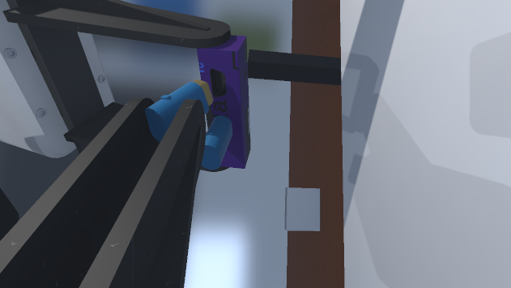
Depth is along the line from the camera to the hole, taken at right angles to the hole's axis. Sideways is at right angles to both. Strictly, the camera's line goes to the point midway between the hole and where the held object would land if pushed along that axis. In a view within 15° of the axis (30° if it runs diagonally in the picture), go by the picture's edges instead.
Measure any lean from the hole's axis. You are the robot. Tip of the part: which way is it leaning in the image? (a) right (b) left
a

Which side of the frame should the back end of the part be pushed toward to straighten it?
Right

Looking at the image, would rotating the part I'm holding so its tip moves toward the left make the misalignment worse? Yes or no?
No

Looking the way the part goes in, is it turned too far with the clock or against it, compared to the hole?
Against it

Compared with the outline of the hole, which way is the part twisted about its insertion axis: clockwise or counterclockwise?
It's twisted counterclockwise.

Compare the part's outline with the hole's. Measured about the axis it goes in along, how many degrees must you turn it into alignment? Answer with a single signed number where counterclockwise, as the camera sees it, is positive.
-14 degrees

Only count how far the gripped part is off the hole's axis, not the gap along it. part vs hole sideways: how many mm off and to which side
2.3 mm, left
